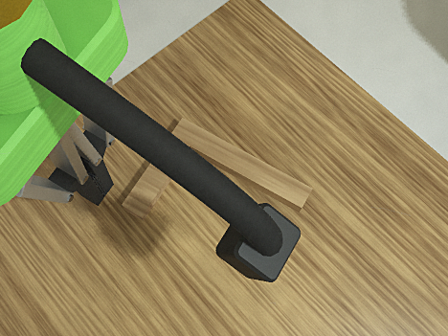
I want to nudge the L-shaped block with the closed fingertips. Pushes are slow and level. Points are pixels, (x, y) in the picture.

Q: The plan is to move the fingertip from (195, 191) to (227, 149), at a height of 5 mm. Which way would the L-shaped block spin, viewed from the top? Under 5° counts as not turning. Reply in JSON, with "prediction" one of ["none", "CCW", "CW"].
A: {"prediction": "none"}
